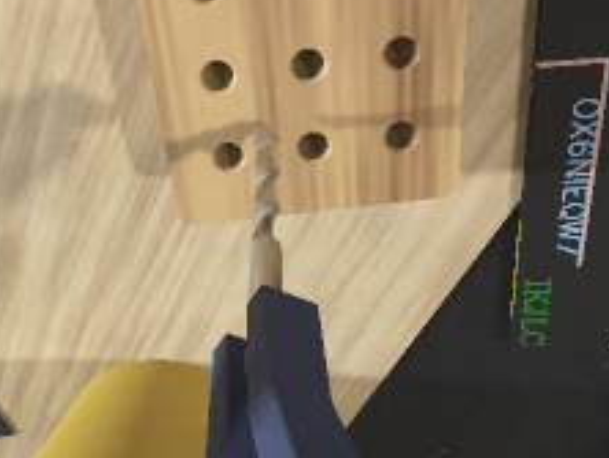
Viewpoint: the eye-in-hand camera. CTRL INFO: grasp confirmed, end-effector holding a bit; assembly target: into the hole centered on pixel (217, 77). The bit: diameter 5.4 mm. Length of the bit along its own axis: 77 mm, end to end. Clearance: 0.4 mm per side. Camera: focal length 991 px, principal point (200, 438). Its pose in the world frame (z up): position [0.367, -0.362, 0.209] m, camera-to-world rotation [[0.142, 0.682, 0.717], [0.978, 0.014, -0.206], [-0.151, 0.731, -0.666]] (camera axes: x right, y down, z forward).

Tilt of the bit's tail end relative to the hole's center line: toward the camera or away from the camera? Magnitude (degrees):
Toward, 3°

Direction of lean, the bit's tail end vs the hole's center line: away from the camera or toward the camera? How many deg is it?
Toward, 3°

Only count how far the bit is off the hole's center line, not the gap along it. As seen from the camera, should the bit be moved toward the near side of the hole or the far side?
near

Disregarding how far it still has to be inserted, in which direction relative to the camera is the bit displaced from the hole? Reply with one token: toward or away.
away

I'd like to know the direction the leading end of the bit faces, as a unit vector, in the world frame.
[0.06, -0.10, -0.99]

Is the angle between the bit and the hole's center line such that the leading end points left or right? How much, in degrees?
Right, 2°

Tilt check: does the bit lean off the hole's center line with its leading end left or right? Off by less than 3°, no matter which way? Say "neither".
neither

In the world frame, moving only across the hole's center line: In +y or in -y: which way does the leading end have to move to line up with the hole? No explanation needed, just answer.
-y

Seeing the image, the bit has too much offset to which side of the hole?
The right

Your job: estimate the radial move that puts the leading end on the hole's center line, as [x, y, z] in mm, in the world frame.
[-11.2, -8.6, 1.2]

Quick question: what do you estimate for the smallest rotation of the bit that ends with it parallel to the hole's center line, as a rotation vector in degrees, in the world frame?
[-2, 4, 0]

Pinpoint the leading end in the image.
(267, 133)

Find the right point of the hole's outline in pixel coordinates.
(233, 76)

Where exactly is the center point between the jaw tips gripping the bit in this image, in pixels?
(264, 330)

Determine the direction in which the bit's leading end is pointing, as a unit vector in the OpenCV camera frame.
[0.06, -0.68, 0.73]

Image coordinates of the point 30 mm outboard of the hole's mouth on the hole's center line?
(216, 158)

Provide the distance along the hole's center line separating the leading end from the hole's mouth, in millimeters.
3.9 mm

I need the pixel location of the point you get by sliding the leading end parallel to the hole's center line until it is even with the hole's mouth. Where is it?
(267, 124)

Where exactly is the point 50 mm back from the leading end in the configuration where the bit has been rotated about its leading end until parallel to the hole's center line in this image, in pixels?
(275, 289)

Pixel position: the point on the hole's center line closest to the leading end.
(217, 87)

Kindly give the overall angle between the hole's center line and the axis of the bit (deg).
4°
